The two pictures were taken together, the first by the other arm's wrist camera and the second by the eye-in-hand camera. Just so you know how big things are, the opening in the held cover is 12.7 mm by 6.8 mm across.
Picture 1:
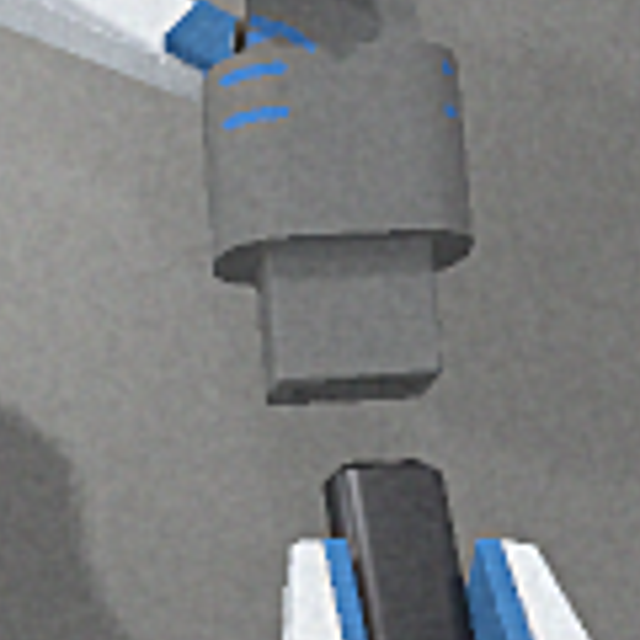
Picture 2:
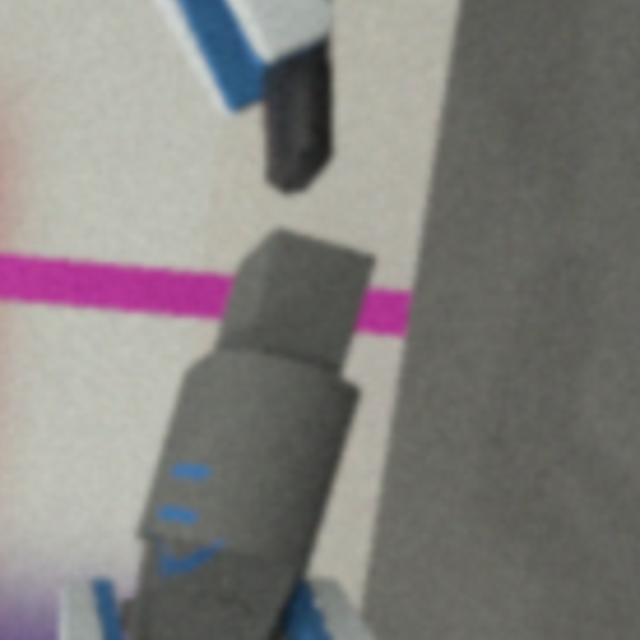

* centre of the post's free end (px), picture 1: [380, 468]
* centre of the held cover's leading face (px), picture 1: [351, 390]
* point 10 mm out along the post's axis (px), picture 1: [365, 384]
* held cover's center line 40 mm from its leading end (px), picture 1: [323, 30]
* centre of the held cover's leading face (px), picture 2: [304, 260]
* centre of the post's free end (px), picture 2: [299, 181]
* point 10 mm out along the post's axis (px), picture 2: [301, 270]
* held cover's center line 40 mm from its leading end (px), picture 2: [200, 604]
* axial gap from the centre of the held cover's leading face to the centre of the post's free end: 9.3 mm
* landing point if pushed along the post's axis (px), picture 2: [301, 177]
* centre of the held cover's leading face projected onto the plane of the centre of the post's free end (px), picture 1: [365, 468]
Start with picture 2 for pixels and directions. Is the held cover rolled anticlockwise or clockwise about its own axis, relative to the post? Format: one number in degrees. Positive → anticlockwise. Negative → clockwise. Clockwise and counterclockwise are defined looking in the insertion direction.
-4
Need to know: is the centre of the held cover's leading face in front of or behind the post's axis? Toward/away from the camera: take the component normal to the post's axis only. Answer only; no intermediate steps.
in front
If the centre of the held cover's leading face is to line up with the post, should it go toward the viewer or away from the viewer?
away
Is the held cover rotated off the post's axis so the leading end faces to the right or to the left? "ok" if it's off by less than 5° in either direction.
right
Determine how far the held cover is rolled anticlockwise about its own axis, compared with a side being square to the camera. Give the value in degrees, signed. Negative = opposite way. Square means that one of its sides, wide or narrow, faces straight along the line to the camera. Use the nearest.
-12
